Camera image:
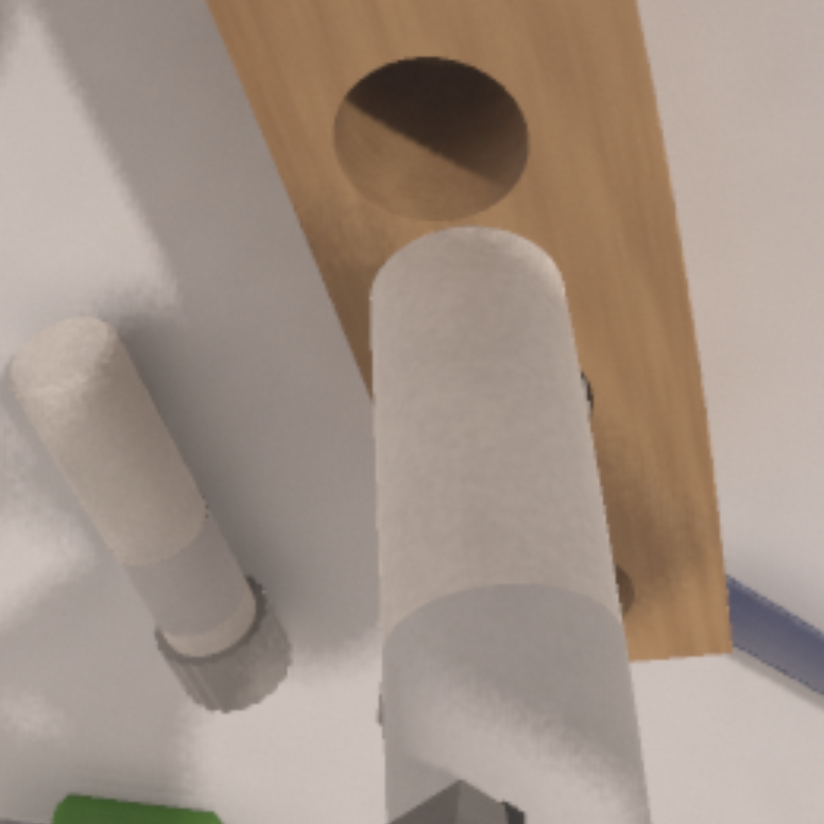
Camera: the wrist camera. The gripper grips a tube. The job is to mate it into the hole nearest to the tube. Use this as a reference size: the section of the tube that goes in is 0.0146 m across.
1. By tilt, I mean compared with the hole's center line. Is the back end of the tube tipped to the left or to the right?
right
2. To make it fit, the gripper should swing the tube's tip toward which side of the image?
Right
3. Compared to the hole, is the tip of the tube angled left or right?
Left.
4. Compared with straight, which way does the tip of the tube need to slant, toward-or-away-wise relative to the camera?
Away from the camera
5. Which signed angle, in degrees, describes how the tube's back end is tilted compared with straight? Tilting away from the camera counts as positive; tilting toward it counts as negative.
+3.8°
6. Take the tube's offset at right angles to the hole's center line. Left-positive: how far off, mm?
-4 mm
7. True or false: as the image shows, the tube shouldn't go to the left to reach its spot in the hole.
False
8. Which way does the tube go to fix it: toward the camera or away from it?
Toward the camera, 6 mm.
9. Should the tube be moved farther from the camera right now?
No
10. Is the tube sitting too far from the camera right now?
Yes
